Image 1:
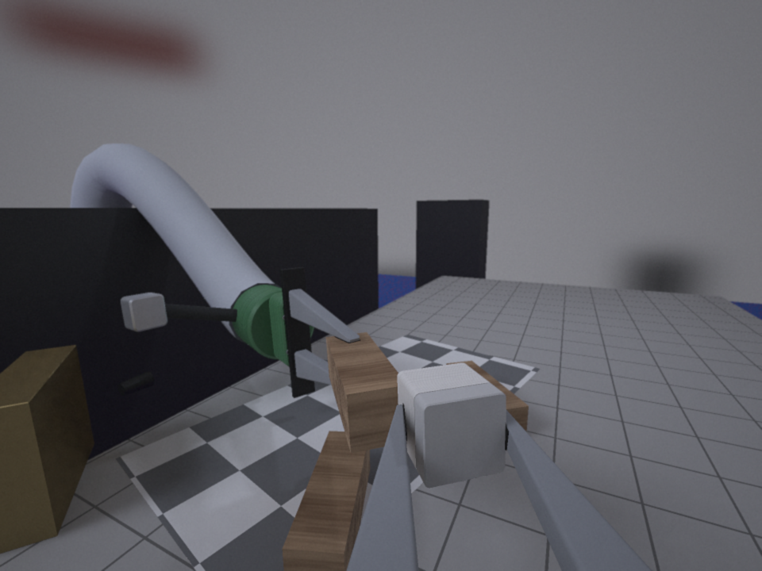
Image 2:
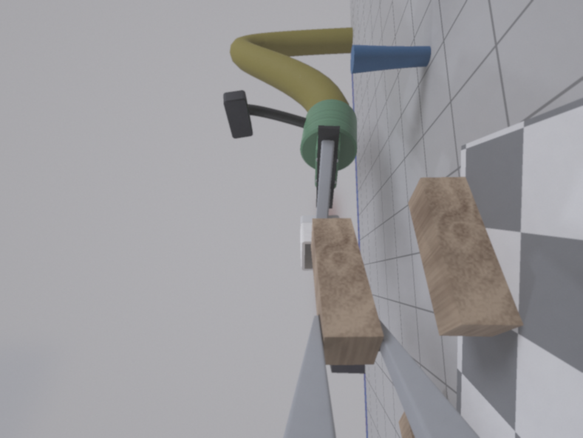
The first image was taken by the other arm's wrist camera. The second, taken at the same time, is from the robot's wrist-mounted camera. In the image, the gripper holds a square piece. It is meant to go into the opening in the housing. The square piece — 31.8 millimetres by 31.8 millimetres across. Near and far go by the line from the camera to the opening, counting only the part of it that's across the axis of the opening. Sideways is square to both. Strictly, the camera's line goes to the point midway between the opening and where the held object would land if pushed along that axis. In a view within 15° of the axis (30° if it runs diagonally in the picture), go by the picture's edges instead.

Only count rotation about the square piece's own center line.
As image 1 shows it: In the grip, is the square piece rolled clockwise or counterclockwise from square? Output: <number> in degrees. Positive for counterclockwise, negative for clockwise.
0.0

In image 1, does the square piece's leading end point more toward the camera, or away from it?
toward

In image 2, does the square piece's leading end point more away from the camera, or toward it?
away
